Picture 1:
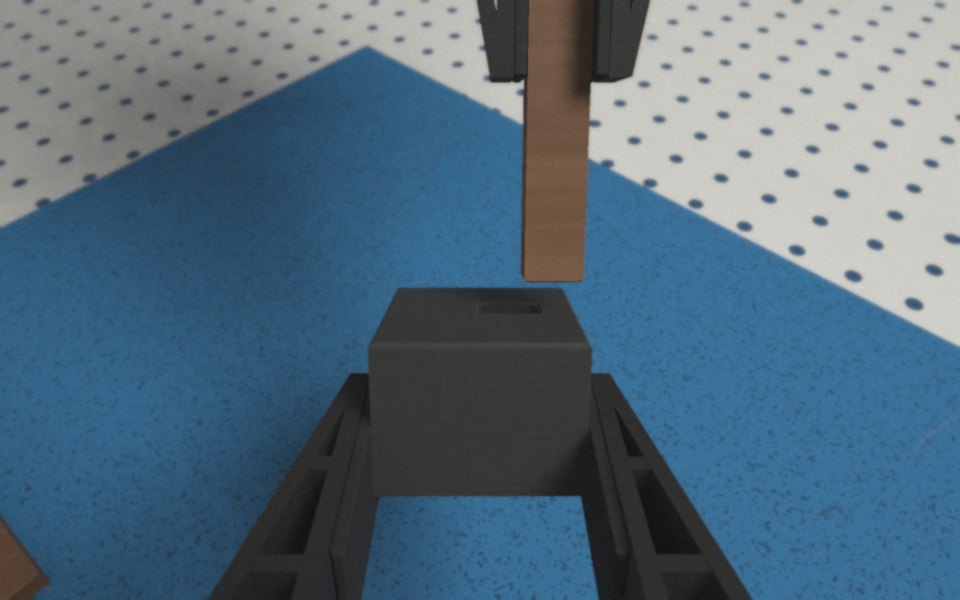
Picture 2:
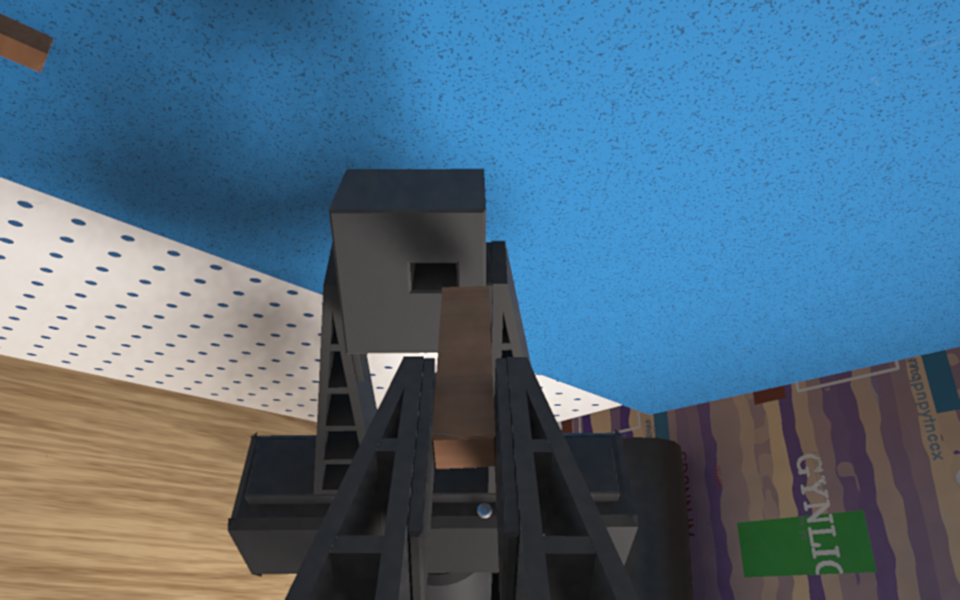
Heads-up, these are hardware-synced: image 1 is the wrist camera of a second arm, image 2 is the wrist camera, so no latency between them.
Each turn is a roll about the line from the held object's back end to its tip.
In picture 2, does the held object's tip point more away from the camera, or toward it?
Away
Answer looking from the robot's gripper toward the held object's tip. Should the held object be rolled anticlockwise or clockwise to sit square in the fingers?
Clockwise
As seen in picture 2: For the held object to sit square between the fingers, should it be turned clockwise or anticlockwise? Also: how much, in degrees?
3° clockwise
